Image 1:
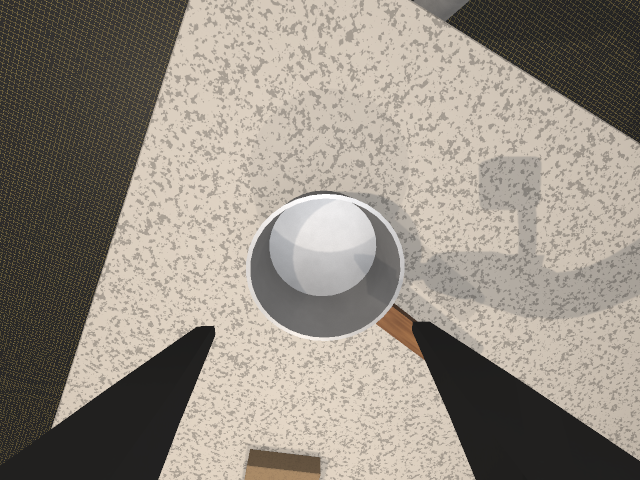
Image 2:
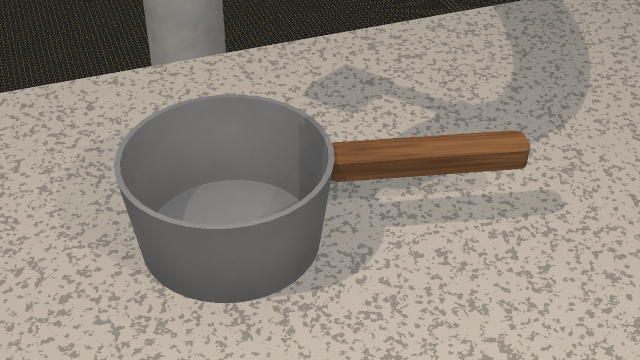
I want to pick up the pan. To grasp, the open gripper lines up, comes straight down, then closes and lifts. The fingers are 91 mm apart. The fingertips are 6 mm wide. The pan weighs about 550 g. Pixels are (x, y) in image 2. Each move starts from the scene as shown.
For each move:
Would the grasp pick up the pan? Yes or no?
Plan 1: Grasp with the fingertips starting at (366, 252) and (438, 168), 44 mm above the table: No
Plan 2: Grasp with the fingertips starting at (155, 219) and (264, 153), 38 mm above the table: No
